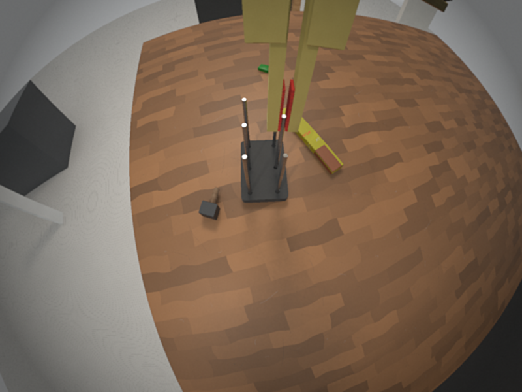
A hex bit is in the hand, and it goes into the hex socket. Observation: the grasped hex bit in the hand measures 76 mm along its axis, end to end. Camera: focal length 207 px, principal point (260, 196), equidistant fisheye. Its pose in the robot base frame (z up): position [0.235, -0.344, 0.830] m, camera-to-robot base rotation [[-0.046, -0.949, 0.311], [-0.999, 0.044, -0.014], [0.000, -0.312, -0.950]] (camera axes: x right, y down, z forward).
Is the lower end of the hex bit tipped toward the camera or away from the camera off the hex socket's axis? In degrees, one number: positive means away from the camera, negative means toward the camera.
0.3
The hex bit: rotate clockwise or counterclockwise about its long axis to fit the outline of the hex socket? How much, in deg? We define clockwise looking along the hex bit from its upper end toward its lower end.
Hard to tell from this view: somewhere between 12.0° clockwise and 62.0° counterclockwise. A closer look or another angle would help.
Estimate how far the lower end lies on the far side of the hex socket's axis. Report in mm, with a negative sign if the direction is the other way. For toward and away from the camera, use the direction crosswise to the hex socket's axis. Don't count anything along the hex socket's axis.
-2.7
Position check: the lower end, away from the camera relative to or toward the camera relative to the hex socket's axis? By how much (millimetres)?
toward, 2.7 mm
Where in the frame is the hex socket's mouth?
(275, 167)
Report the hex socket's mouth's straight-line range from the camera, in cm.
21.1 cm
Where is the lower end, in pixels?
(276, 166)
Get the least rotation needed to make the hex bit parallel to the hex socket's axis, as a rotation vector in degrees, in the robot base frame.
[0, 0, 0]
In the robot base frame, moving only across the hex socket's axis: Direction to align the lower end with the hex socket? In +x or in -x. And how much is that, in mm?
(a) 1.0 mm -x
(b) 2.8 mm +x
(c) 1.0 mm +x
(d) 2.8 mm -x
b
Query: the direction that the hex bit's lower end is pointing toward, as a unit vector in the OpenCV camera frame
[0.00, 0.31, 0.95]
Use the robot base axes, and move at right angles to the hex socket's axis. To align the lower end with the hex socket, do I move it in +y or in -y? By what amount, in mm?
0.0 mm
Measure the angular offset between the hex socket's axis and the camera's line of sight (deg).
26.4°
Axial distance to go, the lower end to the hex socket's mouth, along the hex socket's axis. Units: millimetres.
8.0 mm
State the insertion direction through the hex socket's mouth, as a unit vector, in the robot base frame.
[0.00, 0.00, -1.00]
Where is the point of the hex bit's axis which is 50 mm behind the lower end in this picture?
(280, 137)
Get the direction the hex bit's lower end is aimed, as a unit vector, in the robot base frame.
[0.01, 0.00, -1.00]
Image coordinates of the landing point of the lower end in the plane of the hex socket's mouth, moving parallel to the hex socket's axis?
(275, 169)
